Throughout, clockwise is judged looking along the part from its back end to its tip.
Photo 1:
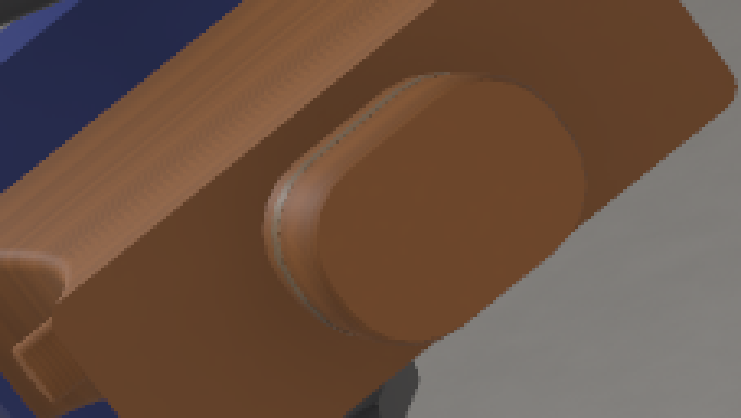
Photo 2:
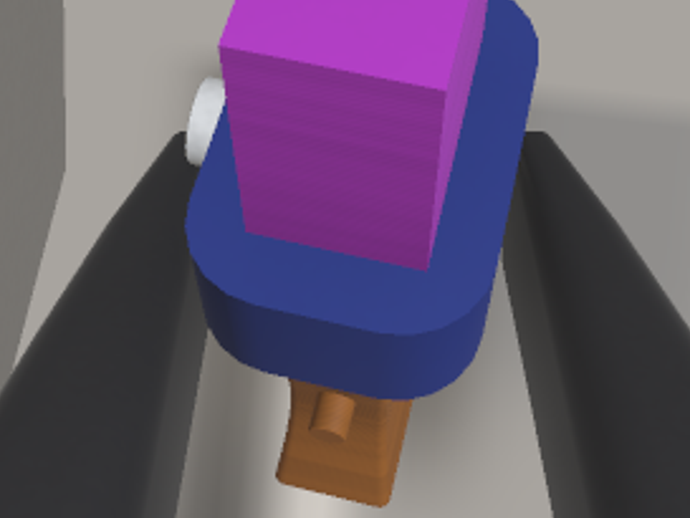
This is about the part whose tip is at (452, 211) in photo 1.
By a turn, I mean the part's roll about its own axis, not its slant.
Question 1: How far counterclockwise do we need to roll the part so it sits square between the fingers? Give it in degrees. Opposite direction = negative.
14
